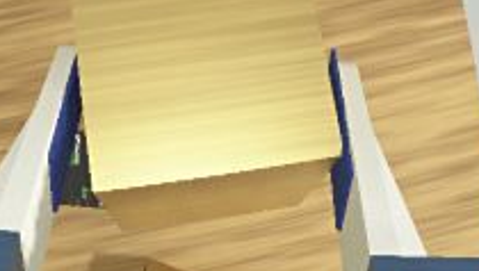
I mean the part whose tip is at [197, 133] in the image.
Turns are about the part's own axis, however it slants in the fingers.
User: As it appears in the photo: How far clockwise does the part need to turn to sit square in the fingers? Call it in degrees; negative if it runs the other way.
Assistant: 12.2

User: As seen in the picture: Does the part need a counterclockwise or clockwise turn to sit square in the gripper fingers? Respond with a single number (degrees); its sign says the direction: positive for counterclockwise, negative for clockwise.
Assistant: -12.2

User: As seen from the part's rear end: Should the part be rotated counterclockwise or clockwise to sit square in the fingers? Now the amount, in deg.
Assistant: 12.2 degrees clockwise

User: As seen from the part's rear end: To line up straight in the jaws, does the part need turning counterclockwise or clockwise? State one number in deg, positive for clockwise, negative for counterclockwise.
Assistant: 12.2
